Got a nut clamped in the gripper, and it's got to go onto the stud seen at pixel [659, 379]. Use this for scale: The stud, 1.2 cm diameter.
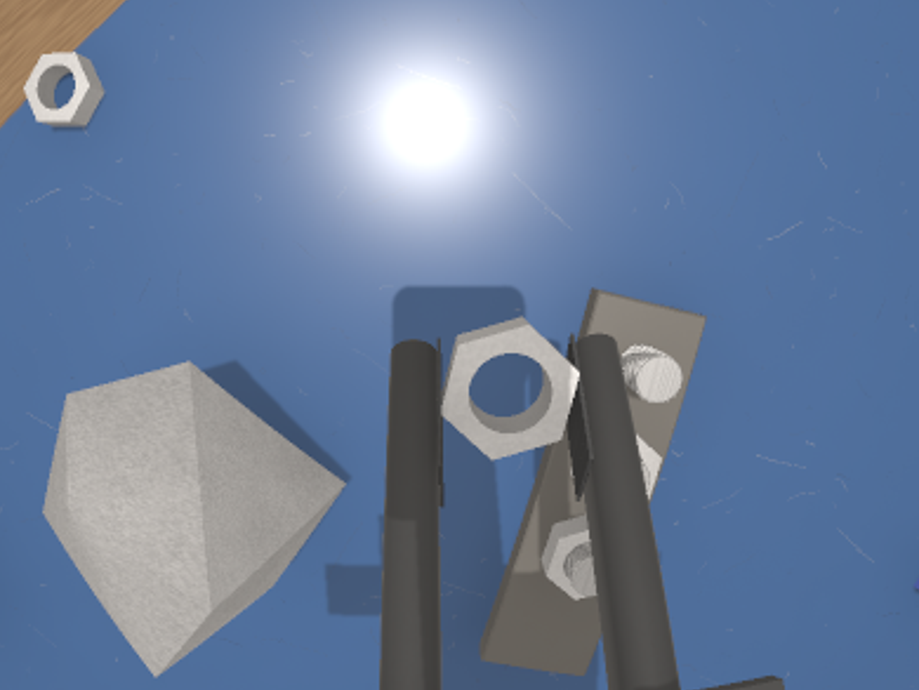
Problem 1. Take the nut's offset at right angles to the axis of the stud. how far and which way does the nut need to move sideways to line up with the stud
40.2 mm right
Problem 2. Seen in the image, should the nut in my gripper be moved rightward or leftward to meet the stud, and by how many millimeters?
Rightward, 40.2 mm
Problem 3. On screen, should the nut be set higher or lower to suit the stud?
lower
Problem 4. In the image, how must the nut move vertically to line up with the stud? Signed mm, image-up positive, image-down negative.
-10.9 mm
